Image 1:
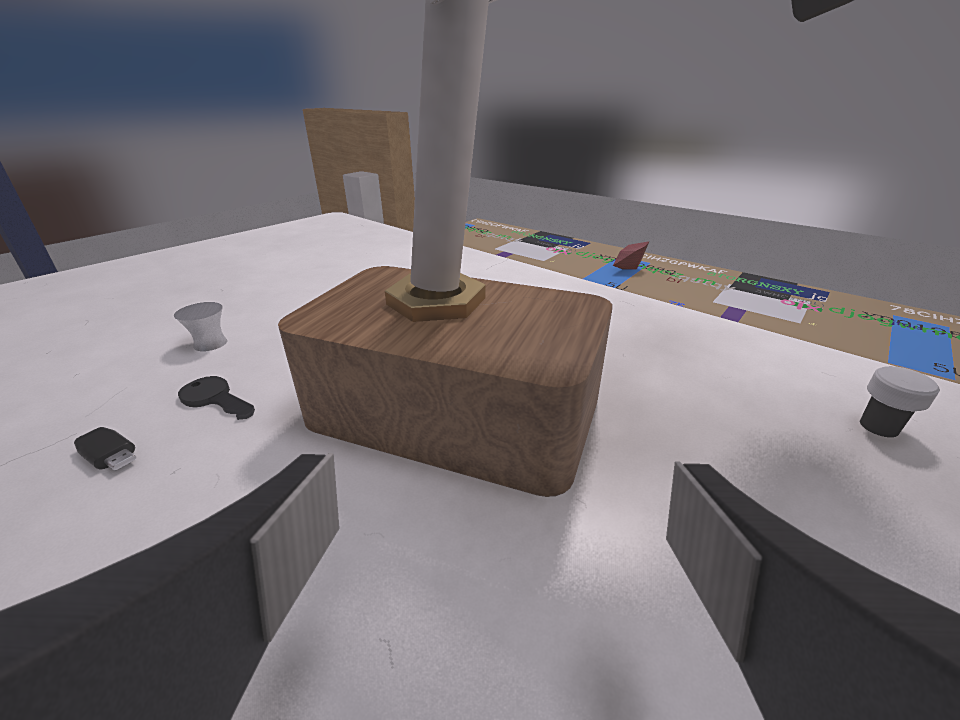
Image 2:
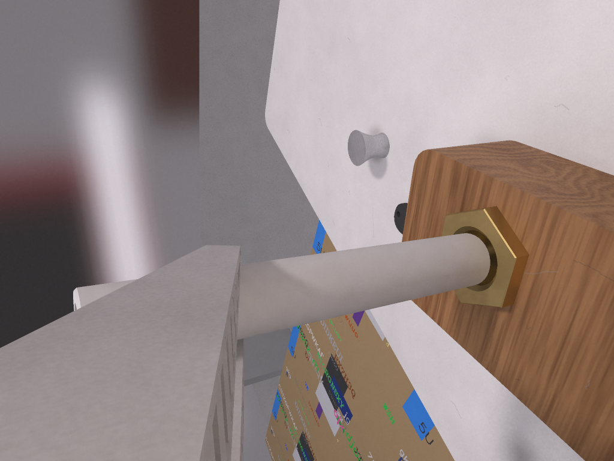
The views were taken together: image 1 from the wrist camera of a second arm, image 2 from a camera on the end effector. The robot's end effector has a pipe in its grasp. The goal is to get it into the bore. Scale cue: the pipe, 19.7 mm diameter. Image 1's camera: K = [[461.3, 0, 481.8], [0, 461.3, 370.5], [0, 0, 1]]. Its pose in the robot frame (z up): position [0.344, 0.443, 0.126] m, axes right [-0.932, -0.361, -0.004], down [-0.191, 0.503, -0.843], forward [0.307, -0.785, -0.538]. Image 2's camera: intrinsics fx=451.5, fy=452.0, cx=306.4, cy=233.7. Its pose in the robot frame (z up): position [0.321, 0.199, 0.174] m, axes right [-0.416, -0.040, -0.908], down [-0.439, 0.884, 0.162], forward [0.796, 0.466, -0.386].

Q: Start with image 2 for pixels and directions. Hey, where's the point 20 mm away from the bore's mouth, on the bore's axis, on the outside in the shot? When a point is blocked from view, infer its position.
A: [428, 269]

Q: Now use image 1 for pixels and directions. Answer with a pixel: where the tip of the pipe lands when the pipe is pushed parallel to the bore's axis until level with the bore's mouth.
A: [435, 286]

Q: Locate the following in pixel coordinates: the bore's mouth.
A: [435, 287]

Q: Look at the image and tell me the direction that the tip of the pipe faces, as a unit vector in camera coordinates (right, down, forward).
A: [-0.12, 0.88, 0.47]

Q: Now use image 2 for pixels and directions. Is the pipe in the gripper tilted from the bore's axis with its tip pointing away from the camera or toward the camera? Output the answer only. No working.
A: Away

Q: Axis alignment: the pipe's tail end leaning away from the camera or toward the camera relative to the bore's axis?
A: Toward

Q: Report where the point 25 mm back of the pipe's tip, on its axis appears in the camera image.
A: [419, 268]

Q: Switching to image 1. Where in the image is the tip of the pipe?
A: [434, 283]

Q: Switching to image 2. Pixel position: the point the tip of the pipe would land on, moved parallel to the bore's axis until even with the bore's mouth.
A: [470, 258]

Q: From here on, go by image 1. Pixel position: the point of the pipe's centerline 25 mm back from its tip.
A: [439, 220]

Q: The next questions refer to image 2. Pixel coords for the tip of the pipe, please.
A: [467, 259]

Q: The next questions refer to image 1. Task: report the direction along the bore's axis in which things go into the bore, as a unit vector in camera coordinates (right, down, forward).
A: [0.00, 0.84, 0.54]

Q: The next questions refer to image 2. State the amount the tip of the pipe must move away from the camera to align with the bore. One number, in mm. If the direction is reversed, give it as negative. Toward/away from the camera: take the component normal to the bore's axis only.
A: -0.3

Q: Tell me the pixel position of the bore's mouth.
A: [471, 258]

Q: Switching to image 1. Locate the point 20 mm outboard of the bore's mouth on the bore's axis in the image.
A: [432, 238]

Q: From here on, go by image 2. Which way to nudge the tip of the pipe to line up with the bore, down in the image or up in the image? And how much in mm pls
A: 0.1 mm down
